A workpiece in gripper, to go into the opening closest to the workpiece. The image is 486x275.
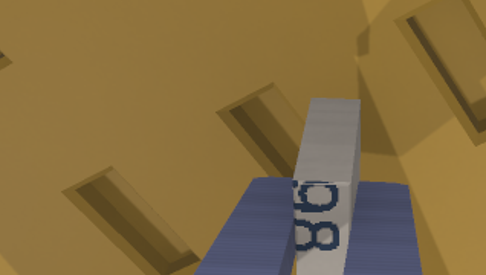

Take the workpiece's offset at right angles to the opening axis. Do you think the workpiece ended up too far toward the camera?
Yes

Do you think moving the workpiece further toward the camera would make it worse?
Yes

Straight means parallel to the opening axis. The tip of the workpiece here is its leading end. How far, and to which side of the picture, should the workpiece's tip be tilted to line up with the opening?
3° to the right

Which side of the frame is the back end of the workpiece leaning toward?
Right

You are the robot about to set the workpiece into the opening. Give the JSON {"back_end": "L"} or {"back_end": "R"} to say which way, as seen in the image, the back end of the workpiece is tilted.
{"back_end": "R"}

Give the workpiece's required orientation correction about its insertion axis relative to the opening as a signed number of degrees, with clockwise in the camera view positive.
-33°

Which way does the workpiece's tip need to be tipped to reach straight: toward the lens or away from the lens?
Toward the lens, by 3°.

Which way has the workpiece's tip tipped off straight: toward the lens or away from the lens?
Away from the lens, by 3°.

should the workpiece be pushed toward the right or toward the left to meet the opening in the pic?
toward the left

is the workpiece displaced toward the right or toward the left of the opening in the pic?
toward the right

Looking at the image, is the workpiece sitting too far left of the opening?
No
